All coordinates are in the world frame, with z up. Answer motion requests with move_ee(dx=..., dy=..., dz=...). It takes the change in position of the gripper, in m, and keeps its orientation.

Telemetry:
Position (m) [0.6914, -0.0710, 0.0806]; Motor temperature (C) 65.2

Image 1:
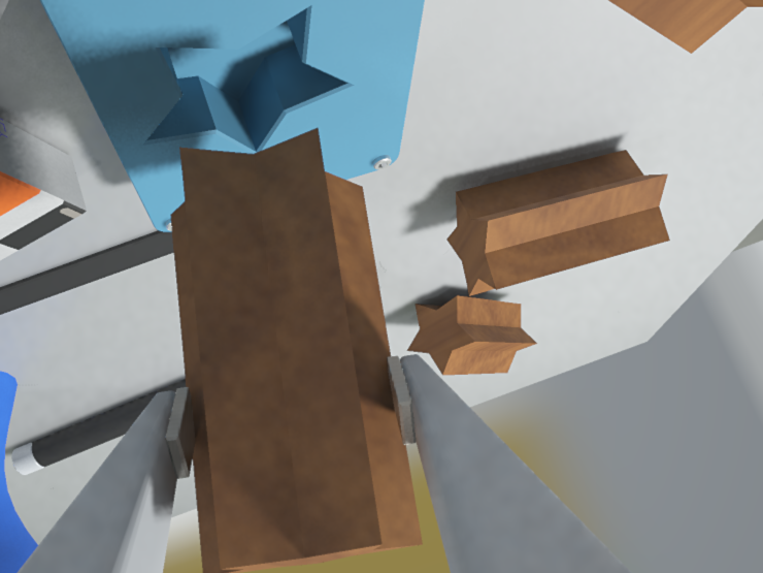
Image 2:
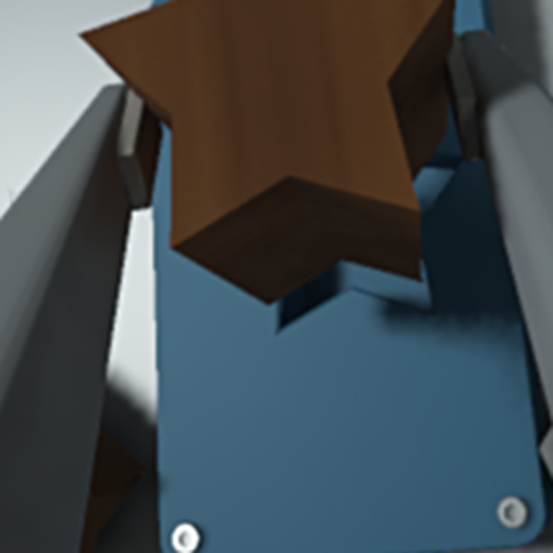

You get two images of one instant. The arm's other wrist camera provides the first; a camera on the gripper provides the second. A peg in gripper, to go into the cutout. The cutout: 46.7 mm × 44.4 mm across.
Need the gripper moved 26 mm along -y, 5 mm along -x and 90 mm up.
move_ee(dx=-0.0050, dy=-0.0260, dz=0.0900)
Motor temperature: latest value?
65.2 C
